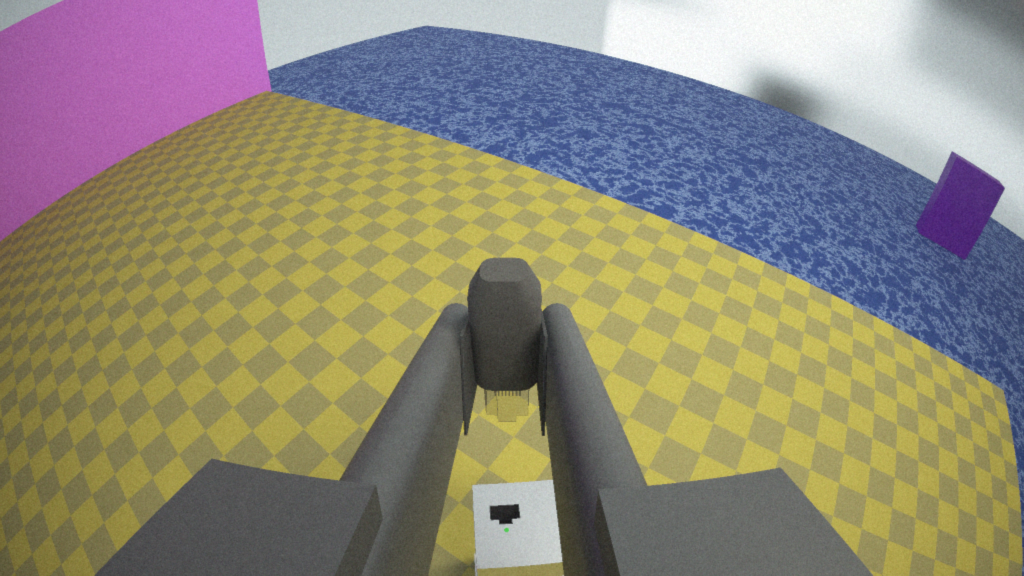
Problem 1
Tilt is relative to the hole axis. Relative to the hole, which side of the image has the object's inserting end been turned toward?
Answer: Right
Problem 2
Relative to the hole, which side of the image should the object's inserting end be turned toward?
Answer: Left
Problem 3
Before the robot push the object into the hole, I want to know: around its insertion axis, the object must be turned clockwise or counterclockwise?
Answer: Counterclockwise
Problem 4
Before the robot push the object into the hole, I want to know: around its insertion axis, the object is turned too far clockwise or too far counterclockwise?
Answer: Too far clockwise
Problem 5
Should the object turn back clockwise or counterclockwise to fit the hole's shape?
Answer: counterclockwise
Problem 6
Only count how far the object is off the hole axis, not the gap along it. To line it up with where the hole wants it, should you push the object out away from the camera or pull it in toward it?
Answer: Push out
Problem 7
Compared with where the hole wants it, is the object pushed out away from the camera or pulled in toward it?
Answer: Pulled in
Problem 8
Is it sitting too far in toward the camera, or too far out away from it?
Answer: Too far in toward the camera
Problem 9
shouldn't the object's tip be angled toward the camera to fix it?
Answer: yes
